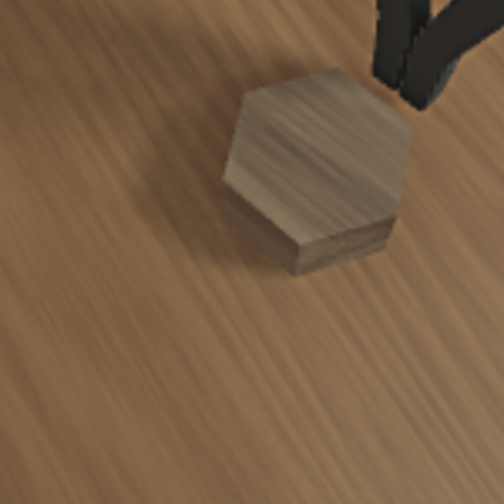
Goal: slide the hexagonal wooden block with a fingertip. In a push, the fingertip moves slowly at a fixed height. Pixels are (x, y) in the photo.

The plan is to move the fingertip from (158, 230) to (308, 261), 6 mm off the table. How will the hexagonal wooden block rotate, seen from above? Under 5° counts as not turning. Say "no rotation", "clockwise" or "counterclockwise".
counterclockwise
